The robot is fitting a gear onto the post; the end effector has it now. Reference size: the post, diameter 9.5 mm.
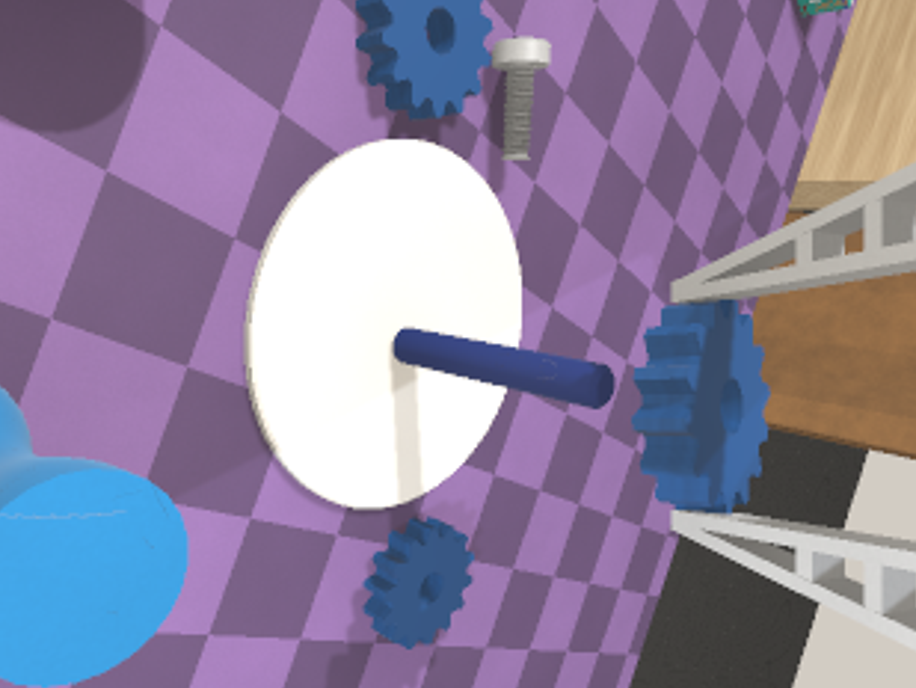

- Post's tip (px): x=606, y=388
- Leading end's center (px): x=680, y=406
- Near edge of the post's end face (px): x=597, y=386
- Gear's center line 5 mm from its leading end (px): x=707, y=406
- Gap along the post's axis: 17 mm
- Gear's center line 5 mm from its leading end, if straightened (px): x=707, y=412
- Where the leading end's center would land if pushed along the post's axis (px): x=600, y=388
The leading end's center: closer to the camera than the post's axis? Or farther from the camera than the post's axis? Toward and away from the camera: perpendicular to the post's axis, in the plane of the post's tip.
Closer
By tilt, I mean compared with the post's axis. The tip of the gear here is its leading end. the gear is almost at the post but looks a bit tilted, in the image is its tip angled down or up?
its tip is angled down.
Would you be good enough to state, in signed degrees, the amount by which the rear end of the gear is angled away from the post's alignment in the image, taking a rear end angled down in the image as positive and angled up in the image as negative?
-12°
